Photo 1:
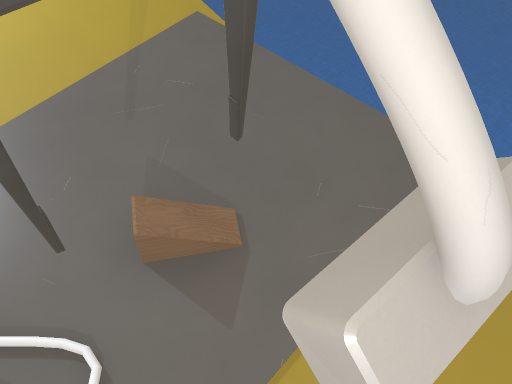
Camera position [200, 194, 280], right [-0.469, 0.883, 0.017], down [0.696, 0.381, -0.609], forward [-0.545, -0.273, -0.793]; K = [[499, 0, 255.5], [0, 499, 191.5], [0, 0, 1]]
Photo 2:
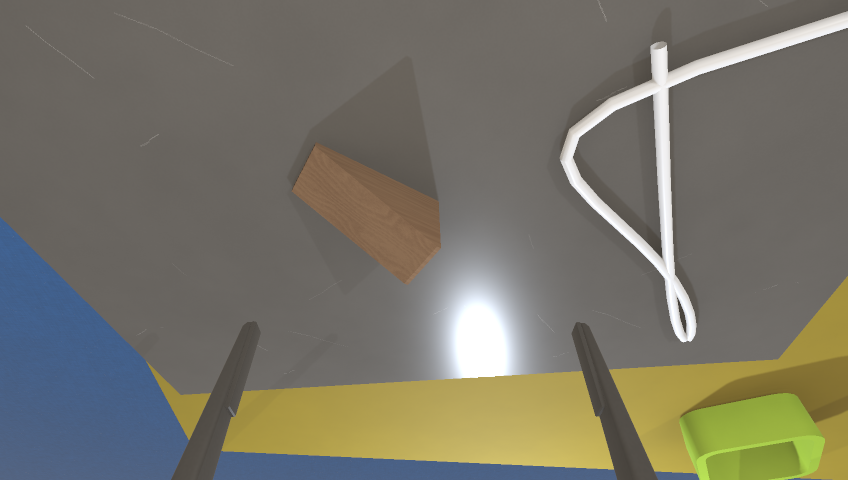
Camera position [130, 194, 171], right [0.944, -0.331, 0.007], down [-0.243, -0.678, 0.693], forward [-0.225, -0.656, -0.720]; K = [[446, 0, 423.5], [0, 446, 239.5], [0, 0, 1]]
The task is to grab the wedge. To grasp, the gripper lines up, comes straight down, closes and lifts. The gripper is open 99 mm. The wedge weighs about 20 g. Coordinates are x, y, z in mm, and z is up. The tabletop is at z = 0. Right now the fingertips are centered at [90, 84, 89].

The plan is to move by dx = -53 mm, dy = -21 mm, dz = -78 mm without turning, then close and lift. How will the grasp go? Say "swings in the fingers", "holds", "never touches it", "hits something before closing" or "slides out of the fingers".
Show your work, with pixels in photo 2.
Open fingertips: [232, 240] and [431, 241]
Their height above the table: 11 mm
Way in: clear.
The fingers overlap it by 22 mm from their tips.
They meet a corner or a slope.
That's too steep for friction to hold.
Answer: slides out of the fingers
